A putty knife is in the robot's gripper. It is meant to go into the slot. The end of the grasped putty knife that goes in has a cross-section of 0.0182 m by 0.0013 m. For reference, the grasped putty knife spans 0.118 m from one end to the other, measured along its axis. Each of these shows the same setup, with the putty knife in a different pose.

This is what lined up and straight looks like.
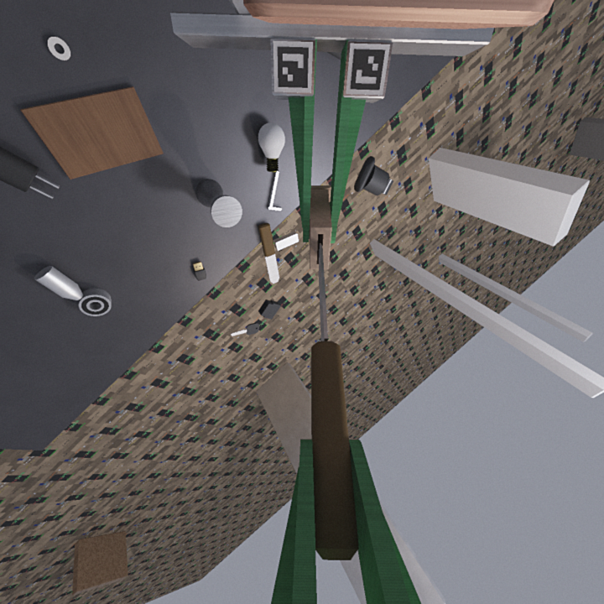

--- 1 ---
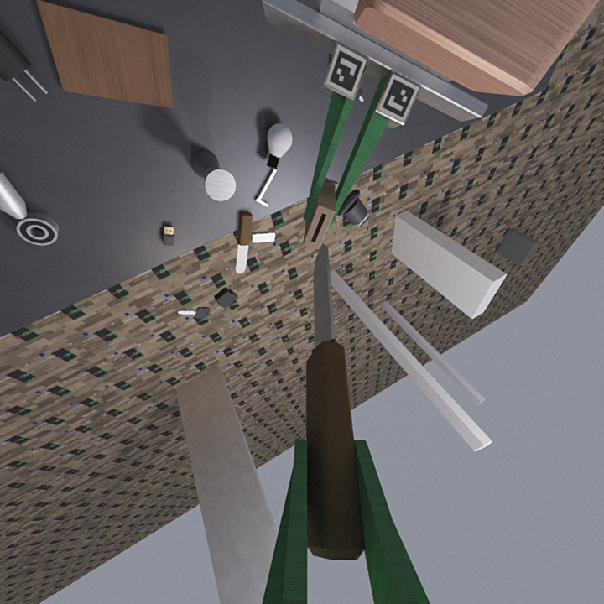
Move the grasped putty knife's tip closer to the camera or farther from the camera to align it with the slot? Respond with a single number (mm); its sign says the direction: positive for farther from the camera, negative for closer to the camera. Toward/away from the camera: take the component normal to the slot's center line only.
2.0

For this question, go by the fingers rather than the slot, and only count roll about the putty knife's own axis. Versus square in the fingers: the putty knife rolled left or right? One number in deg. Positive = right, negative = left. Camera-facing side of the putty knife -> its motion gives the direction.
18

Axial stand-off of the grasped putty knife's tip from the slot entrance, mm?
26.5 mm

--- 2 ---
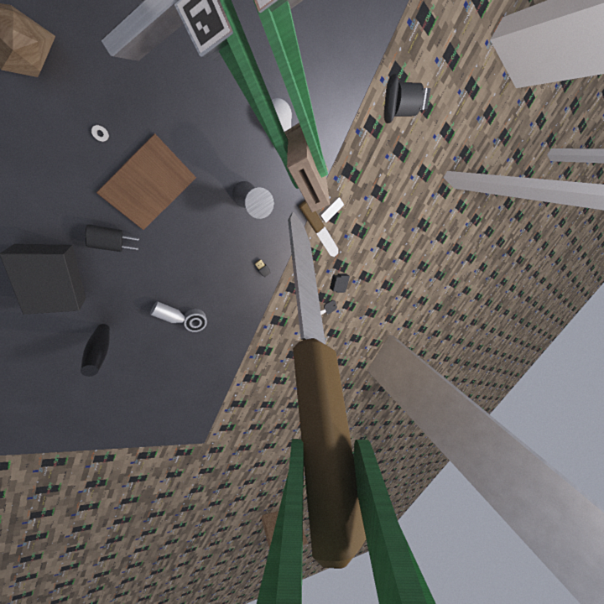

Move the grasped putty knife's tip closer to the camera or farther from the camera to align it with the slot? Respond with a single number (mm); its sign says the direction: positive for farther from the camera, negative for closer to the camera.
-1.5

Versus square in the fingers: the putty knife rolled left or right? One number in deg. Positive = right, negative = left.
-28

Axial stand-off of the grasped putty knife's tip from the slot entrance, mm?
23.4 mm

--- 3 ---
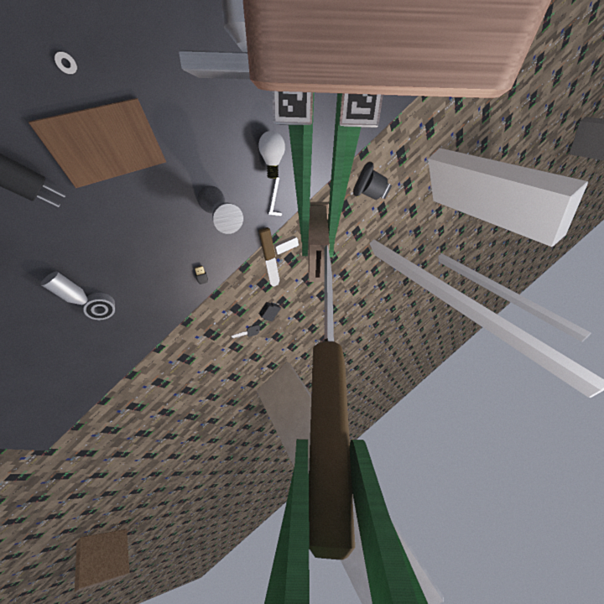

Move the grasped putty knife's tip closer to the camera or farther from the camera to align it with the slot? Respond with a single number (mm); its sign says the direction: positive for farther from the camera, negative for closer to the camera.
8.8

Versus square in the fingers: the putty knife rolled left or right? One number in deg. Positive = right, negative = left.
-12

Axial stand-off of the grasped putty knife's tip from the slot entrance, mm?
0.7 mm

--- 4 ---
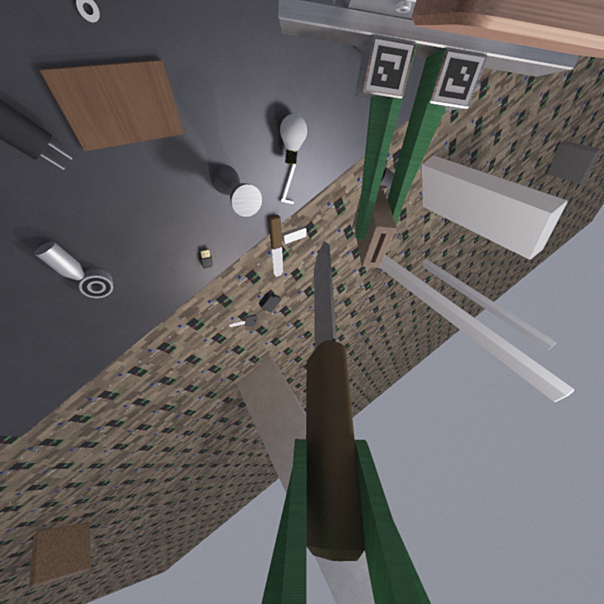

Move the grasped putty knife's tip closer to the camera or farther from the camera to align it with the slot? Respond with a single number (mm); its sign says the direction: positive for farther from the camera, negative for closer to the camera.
11.2

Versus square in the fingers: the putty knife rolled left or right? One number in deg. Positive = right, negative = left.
19

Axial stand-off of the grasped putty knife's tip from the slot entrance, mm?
4.3 mm

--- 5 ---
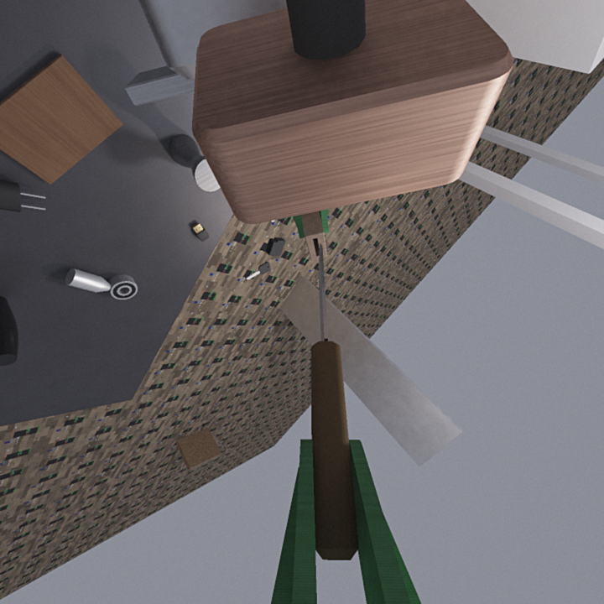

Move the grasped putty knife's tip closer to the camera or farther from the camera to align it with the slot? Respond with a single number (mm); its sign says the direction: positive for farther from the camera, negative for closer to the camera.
15.4

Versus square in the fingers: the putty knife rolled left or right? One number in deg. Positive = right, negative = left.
0

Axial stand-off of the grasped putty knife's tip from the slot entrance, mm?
11.8 mm
